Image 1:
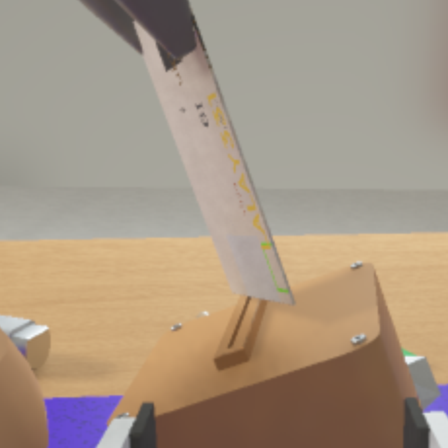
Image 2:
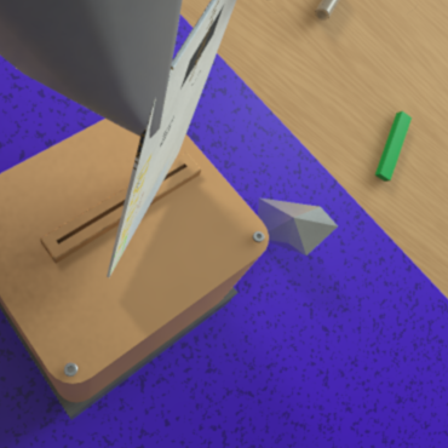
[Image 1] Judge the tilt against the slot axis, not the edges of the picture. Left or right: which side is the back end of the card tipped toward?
Right
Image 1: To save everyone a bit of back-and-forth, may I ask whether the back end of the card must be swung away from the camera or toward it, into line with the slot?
Toward
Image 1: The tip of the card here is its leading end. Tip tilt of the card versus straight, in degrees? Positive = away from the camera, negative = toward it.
-2.0°
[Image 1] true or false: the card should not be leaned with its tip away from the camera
false
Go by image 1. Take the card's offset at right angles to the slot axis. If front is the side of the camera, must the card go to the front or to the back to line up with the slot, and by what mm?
To the front, 1 mm.
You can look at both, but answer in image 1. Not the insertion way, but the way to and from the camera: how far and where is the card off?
1 mm too far from the camera
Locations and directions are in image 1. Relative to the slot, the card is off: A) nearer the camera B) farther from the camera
B
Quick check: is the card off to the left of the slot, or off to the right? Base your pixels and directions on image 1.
It's off to the right.
